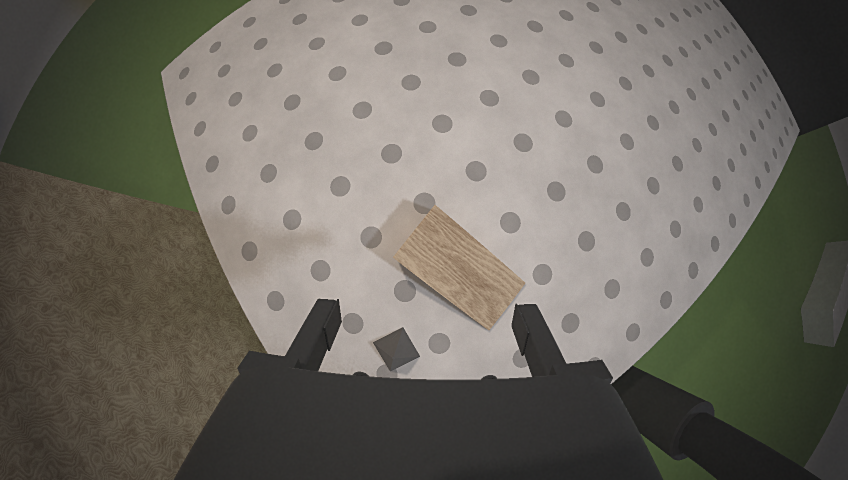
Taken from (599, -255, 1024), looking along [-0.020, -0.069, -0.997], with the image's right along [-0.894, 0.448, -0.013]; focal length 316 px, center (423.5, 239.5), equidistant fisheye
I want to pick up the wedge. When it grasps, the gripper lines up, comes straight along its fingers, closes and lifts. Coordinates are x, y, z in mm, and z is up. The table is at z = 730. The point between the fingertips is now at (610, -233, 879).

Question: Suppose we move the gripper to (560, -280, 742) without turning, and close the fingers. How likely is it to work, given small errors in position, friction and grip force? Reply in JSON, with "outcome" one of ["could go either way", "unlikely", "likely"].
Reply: {"outcome": "unlikely"}
